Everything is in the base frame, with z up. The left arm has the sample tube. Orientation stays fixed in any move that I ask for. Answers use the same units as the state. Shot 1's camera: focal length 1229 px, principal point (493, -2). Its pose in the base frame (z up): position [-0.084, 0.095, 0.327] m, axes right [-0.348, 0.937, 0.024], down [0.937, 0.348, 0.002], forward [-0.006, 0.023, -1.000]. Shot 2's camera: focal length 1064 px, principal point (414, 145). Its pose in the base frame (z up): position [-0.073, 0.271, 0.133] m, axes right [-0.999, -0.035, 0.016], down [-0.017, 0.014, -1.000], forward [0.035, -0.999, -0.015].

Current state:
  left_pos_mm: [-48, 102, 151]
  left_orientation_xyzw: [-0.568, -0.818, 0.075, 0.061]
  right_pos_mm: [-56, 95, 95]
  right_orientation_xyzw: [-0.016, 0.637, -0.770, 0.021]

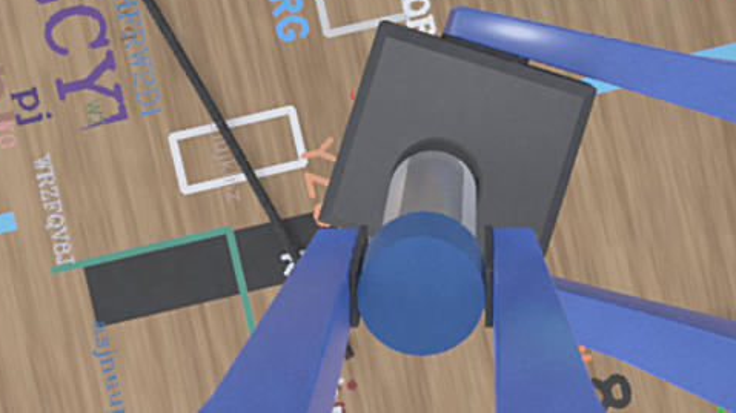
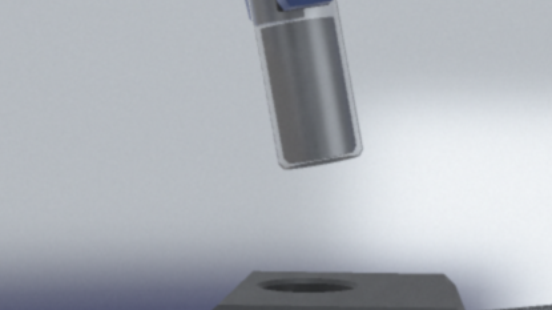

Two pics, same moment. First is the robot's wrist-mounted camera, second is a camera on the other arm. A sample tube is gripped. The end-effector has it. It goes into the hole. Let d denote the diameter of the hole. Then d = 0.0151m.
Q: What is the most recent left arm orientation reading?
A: [-0.568, -0.818, 0.075, 0.061]
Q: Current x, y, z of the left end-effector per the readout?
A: [-48, 102, 151]
